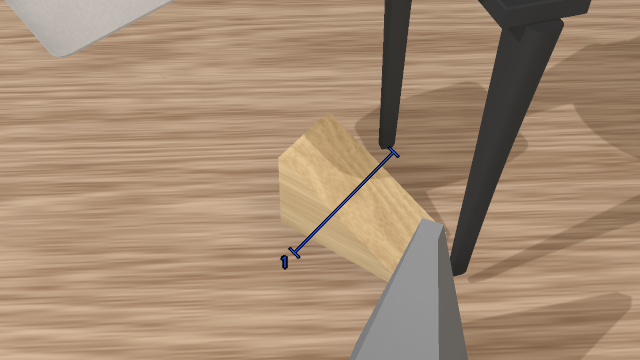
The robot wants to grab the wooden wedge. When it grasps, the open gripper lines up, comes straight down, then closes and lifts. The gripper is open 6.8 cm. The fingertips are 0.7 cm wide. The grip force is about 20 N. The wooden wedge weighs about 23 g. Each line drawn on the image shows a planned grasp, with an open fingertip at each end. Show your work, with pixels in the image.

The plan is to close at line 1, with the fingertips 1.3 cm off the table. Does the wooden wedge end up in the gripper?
Open fingertips: (294, 252) and (393, 152)
Way in: clear.
The fingers overlap it by 1.4 cm from their tips.
Width at the pads: 3.2 cm
Once gripped, the pads press on it head-on.
Weight: about 23 g
Center of mass: (346, 199), 0.0 cm horizontally from the middle of where it's gripped
The pads can hold that.
Answer: Yes
